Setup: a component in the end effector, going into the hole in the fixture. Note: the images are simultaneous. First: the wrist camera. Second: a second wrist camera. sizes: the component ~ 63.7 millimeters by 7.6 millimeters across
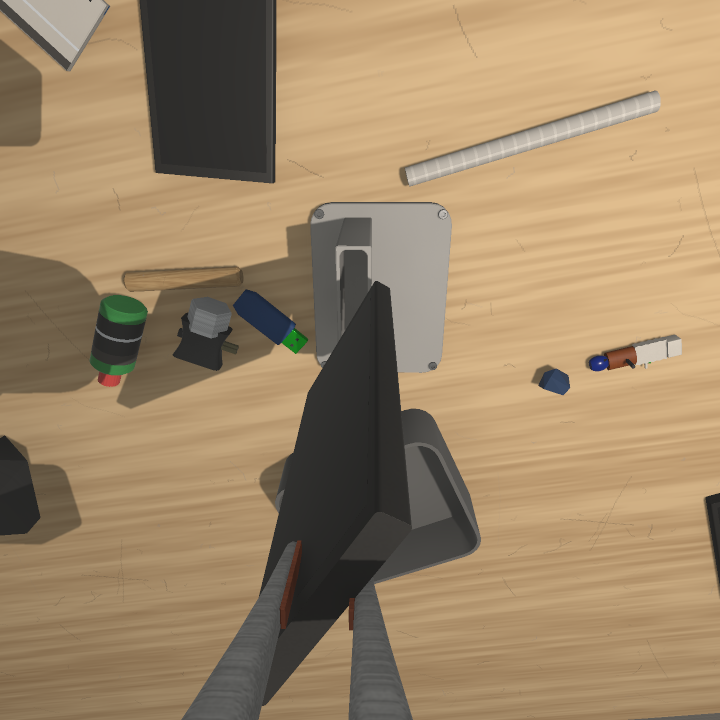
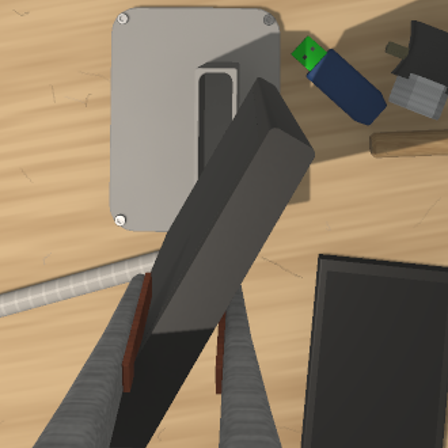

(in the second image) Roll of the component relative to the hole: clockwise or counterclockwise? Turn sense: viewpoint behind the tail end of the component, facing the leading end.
Clockwise
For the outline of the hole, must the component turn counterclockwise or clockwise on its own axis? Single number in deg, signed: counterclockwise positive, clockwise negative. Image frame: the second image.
30
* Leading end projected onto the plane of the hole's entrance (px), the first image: (348, 331)
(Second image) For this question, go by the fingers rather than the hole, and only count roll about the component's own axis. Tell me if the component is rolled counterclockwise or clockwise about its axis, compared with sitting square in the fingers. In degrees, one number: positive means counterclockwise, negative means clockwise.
-30
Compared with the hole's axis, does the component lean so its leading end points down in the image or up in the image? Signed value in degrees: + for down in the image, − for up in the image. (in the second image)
0
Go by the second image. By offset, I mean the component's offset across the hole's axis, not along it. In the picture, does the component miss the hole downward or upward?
It misses upward in the picture.
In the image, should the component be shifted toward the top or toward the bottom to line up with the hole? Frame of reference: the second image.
Toward the bottom
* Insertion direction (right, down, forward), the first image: [0.03, -0.44, 0.90]
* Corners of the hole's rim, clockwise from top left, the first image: (339, 249), (367, 250), (367, 387), (342, 387)
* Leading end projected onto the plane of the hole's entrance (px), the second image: (222, 154)
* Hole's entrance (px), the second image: (215, 166)
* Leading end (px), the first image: (346, 344)
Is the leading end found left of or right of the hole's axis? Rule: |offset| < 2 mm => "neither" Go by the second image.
Right
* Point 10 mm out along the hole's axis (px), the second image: (213, 171)
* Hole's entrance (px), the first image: (354, 323)
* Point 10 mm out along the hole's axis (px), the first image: (353, 331)
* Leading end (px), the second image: (221, 161)
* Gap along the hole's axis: 14 mm
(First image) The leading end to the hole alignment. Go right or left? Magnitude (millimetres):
2 mm right
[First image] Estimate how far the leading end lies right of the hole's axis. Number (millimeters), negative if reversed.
-2
